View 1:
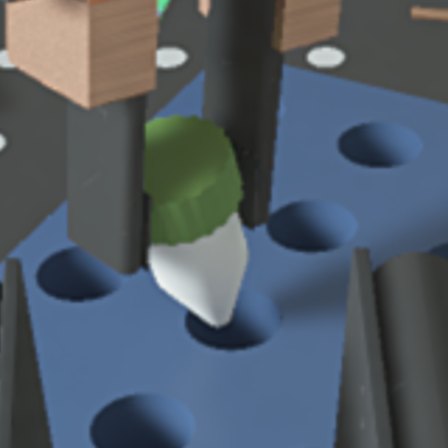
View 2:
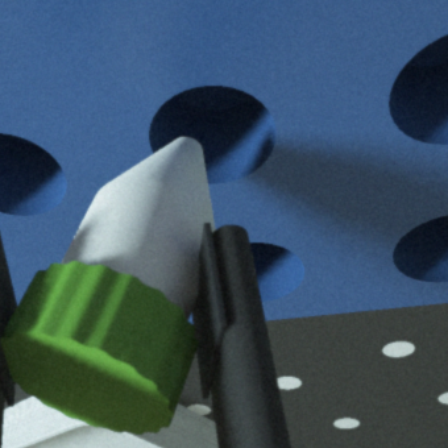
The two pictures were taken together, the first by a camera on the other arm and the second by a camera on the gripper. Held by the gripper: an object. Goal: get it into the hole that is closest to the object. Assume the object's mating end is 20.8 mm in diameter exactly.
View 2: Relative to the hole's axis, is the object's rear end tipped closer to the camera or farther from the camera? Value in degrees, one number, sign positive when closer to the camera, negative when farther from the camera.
0
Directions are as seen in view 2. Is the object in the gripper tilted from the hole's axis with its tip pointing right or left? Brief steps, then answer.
Tip at [188, 148]
30 mm back along its center line: [129, 280]
If it were straight, that would be at [177, 287]
The difference has a component of 48.8 px left
At about 6.65 px/mm, that's 48.8 / 6.65 = 7.3 mm
Its rear end leans asin(7.3 / 30) = 14° that way, so its tip points right
=> Right
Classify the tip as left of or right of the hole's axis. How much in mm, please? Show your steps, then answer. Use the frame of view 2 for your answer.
Tip at [188, 148], hole at [211, 138]
Gap along the axis ≈ 3.0 mm
Pushed straight in, it lands at [189, 136]
Its miss has a component of 22.8 px left
Scale that way ≈ 5.66 px/mm
Offset = 22.8 / 5.66 = 4.0 mm
=> 4.0 mm left
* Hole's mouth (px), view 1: [233, 319]
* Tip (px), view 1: [219, 316]
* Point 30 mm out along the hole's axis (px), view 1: [227, 210]
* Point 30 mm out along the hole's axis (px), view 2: [205, 273]
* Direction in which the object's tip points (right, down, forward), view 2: [0.33, -0.79, 0.51]
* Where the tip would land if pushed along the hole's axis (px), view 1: [220, 327]
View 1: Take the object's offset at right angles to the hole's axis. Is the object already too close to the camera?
Yes
